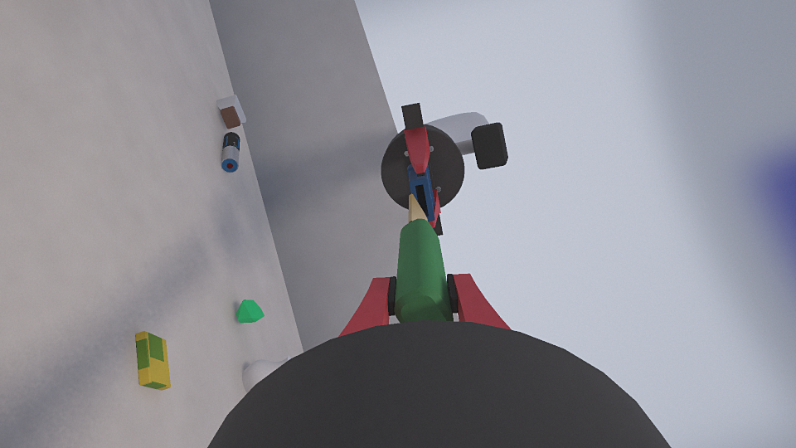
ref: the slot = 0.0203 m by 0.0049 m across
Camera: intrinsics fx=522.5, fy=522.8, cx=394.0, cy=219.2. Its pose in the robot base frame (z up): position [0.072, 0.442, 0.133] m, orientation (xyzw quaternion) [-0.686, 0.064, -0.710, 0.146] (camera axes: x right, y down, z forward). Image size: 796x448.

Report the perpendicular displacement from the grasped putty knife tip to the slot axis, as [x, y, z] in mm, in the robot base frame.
[0.7, -2.9, 1.8]

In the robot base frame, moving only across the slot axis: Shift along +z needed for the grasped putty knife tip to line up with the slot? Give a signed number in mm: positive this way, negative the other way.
2

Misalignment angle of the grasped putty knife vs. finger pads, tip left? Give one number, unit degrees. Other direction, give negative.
0

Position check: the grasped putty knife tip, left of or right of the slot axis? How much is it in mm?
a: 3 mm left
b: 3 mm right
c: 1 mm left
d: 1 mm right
a

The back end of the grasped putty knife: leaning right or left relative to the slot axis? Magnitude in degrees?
0 degrees

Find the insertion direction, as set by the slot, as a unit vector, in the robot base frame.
[0.93, 0.33, 0.16]

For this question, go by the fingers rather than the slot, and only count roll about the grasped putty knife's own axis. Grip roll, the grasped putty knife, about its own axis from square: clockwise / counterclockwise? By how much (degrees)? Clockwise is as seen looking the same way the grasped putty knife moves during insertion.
28 degrees counterclockwise

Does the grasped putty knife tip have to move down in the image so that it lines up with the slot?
yes

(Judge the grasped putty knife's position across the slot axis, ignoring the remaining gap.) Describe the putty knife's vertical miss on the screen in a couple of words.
Too far up

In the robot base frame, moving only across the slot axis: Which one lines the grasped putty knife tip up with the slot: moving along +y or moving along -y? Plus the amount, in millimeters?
3 mm -y

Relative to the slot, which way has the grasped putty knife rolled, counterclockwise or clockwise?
counterclockwise

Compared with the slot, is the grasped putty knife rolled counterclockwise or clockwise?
counterclockwise

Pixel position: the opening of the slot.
(422, 201)

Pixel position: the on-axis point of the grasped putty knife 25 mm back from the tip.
(418, 214)

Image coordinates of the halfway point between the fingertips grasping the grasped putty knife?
(421, 281)

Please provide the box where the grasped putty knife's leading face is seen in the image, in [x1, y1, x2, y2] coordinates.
[411, 194, 424, 214]

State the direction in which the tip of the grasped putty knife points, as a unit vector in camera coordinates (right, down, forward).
[0.03, -0.24, 0.97]

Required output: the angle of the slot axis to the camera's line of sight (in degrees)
12

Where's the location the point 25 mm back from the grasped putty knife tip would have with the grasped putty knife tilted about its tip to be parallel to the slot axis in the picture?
(418, 214)

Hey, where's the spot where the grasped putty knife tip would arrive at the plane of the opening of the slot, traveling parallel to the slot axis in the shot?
(417, 197)

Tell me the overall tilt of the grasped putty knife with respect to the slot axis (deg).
0
